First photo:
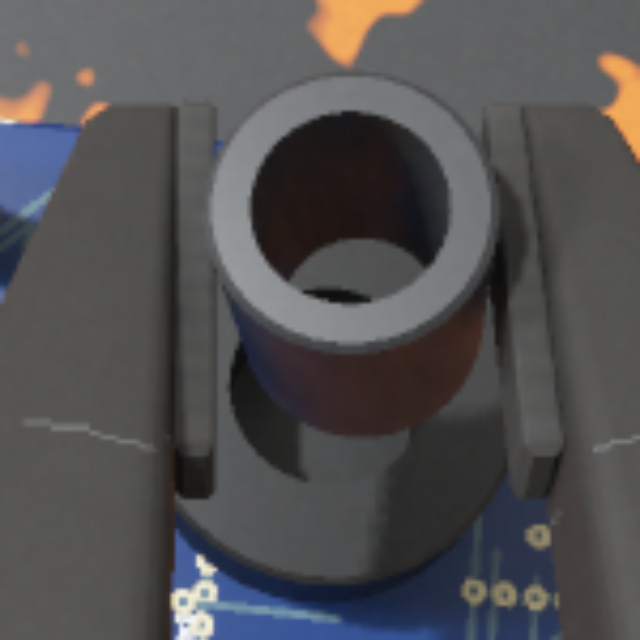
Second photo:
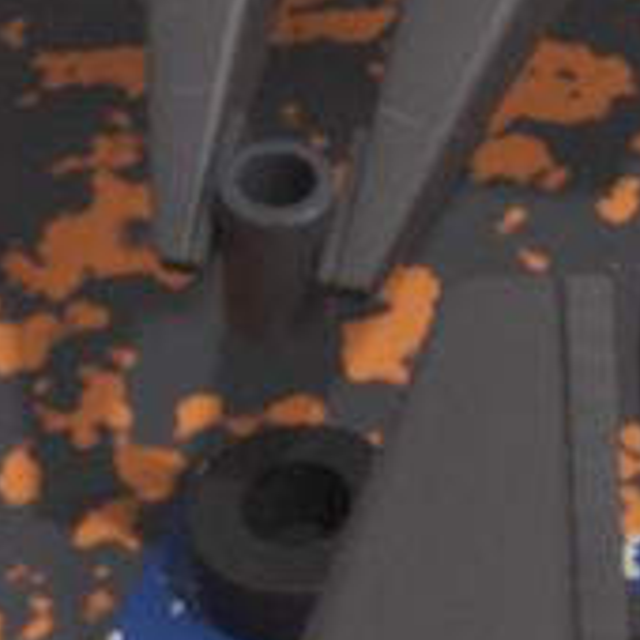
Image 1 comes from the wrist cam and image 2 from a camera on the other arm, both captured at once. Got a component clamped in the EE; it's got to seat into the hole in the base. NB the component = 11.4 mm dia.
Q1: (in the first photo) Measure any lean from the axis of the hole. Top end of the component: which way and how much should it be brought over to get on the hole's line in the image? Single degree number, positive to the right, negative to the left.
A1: 5°
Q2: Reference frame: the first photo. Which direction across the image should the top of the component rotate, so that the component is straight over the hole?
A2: Right
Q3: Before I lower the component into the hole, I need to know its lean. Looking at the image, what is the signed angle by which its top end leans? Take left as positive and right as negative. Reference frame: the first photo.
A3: 5°
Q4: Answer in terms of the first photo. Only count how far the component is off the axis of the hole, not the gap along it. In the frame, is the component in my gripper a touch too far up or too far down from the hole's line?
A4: down
